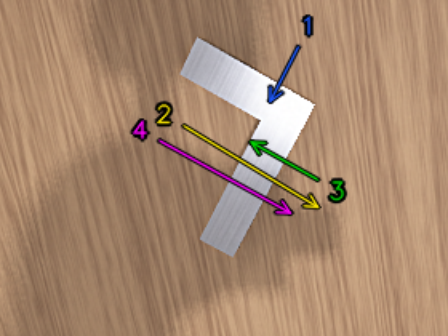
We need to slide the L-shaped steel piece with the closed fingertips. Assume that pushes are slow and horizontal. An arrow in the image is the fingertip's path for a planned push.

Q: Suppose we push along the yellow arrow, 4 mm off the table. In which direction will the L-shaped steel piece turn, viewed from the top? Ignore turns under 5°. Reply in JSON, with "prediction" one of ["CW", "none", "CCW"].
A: {"prediction": "CCW"}
